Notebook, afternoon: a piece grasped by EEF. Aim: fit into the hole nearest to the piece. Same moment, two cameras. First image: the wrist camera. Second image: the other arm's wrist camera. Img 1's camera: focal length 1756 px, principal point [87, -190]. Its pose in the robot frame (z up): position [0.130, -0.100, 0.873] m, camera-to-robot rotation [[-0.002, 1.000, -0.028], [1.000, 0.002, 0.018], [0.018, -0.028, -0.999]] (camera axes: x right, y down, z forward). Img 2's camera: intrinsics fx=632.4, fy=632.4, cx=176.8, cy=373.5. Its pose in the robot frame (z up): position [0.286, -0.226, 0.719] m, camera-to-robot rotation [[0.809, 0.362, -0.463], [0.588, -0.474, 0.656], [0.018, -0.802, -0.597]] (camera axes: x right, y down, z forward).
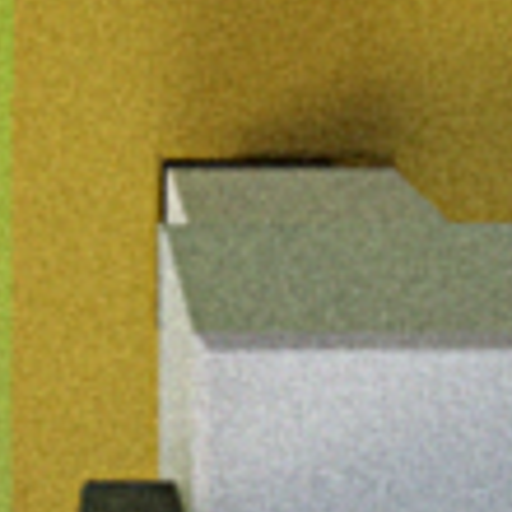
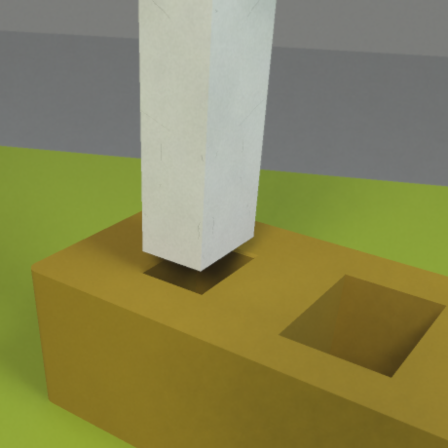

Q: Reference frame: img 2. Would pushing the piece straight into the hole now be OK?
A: Yes. It's lined up and straight, so guide it straight in.
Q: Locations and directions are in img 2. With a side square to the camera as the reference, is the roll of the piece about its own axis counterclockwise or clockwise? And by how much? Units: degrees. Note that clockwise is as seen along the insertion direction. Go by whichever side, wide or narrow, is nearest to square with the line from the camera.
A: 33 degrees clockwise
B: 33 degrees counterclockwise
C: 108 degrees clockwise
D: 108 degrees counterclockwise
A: A
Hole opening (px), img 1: [275, 240]
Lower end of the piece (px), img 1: [281, 250]
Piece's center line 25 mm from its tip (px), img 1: [307, 295]
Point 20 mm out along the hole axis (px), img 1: [295, 273]
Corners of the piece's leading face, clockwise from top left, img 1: [168, 169], [393, 169], [393, 330], [168, 331]
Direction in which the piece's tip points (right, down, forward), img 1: [-0.02, 0.03, 1.00]
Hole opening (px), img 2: [199, 263]
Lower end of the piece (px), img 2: [199, 243]
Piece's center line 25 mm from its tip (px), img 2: [202, 165]
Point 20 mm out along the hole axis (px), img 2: [201, 204]
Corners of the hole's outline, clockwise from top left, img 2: [141, 270], [197, 237], [254, 255], [200, 292]
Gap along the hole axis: 6.8 mm
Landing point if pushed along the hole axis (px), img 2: [198, 263]
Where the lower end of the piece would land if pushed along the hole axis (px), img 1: [274, 239]
